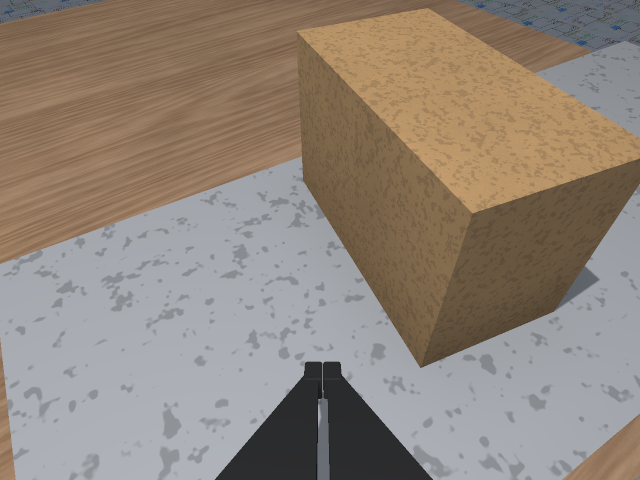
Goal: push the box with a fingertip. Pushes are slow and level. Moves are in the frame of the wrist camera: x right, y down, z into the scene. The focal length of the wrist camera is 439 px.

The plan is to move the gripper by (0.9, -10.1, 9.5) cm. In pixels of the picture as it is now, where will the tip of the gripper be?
(337, 143)

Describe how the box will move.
It slides, and turns clockwise by about 10° (seen from above).

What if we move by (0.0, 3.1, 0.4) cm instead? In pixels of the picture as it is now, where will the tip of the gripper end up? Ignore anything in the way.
(322, 451)

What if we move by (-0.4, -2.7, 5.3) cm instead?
(313, 280)

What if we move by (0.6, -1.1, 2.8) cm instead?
(337, 323)

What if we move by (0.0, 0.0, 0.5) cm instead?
(322, 367)

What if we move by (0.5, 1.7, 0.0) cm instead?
(336, 417)
